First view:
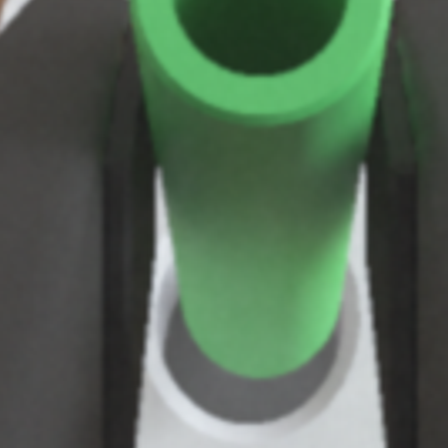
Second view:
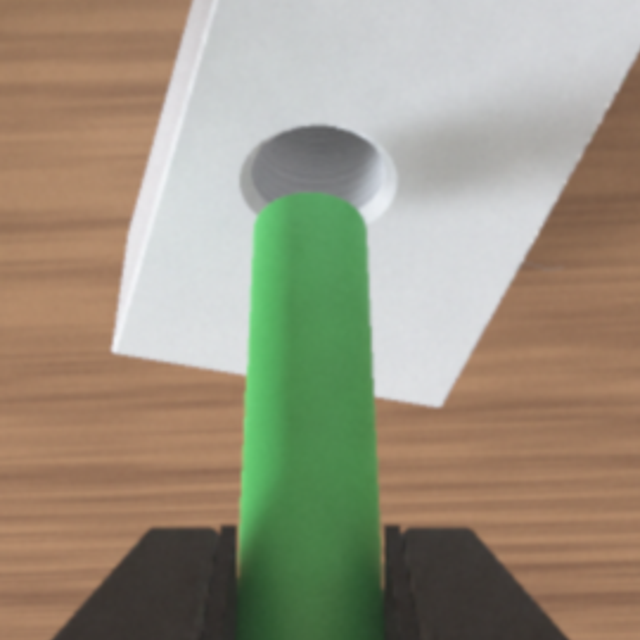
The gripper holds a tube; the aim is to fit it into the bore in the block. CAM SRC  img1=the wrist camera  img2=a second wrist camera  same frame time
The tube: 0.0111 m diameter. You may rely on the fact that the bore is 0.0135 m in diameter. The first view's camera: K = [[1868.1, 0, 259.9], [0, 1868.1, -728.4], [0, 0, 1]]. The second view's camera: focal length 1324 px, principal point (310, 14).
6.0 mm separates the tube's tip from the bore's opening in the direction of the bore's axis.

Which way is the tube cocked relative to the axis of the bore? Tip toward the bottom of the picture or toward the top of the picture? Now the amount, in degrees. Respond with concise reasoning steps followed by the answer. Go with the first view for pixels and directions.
Tip at (260, 285)
50 mm back along its center line: (260, 75)
If it were straight, that would be at (260, 77)
The difference has a component of 1.2 px toward the top of the picture
At about 22.03 px/mm, that's 1.2 / 22.03 = 0.1 mm
Its tail end leans asin(0.1 / 50) = 0° that way
So: 0°
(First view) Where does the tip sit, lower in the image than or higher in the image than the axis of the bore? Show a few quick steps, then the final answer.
Tip at (260, 285), bore at (249, 312)
Gap along the axis ≈ 6.0 mm
Pushed straight in, it lands at (260, 301)
Its miss has a component of 10.8 px toward the top of the picture
Scale that way ≈ 15.87 px/mm
Offset = 10.8 / 15.87 = 0.7 mm
So: Higher
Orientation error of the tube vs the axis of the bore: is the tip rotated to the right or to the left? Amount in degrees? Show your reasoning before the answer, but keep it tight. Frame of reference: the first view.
Tip at (260, 285)
50 mm back along its center line: (260, 75)
If it were straight, that would be at (260, 77)
The difference has a component of 0.2 px to the left
At about 20.97 px/mm, that's 0.2 / 20.97 = 0.0 mm
Its tail end leans asin(0.0 / 50) = 0° that way
So: 0°
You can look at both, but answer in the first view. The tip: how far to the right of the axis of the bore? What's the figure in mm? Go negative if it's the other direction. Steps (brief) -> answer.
Tip at (260, 285), bore at (249, 312)
Gap along the axis ≈ 6.0 mm
Pushed straight in, it lands at (260, 301)
Its miss has a component of 11.4 px to the right
Scale that way ≈ 14.08 px/mm
Offset = 11.4 / 14.08 = 0.8 mm
So: 0.8
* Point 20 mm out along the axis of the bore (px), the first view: (247, 252)
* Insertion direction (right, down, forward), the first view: [0.00, 0.62, 0.78]
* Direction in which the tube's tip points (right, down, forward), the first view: [0.00, 0.62, 0.78]
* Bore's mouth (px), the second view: (318, 182)
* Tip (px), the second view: (310, 232)
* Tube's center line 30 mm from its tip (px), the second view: (310, 518)
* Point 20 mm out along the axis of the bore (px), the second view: (319, 346)
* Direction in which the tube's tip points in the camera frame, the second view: [0.00, -0.62, 0.78]
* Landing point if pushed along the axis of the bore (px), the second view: (310, 187)
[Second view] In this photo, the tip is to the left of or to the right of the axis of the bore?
Left
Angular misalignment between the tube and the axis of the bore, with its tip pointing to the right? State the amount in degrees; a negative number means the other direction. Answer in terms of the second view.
0
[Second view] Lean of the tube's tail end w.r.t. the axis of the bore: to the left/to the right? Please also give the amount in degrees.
0°
